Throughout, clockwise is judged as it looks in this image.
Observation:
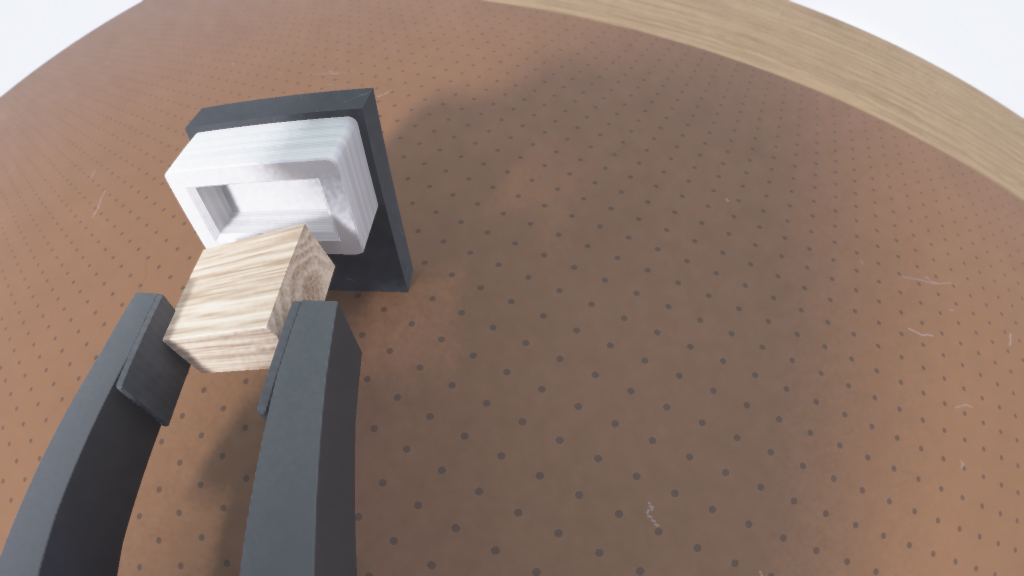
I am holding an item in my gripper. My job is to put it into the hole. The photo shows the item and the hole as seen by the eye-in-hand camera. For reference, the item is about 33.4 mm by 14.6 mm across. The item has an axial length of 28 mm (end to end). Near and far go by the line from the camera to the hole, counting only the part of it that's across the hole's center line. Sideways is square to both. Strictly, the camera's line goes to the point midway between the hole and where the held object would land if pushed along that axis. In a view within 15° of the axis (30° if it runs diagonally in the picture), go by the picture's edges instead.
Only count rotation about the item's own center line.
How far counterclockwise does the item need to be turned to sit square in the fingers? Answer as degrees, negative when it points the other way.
-13
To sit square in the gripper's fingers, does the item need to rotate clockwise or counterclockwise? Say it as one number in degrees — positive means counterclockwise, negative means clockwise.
-13
